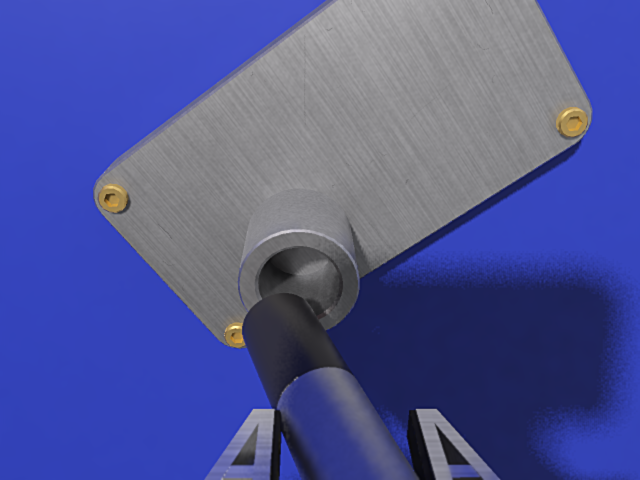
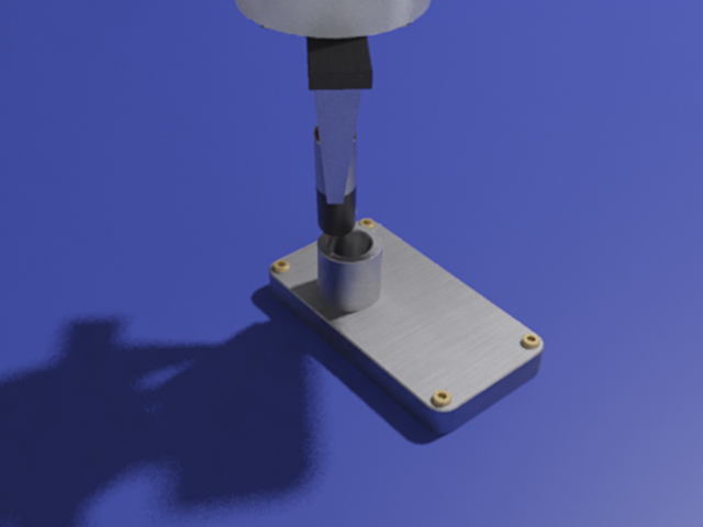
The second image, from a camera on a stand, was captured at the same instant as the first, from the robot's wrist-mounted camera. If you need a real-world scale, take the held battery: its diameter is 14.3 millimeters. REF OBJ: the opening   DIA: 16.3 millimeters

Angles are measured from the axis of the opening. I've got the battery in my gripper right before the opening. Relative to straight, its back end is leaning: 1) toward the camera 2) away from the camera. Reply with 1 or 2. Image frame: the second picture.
1
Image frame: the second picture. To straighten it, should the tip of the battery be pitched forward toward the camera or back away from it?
The tip should be pitched forward toward the camera.
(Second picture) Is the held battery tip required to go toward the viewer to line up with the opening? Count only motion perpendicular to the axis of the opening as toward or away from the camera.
yes
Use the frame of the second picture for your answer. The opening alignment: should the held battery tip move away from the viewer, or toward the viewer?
toward
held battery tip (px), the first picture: (277, 324)
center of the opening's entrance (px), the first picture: (298, 286)
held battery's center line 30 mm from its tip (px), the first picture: (331, 428)
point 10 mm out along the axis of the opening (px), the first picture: (298, 311)
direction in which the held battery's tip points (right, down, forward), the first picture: [-0.33, -0.42, 0.85]
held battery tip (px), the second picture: (336, 221)
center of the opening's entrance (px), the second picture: (349, 242)
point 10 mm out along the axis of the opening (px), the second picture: (350, 220)
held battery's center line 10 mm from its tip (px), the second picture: (336, 205)
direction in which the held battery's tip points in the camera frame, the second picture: [0.00, 0.55, 0.84]
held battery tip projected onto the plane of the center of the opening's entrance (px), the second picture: (336, 236)
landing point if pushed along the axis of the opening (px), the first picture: (279, 306)
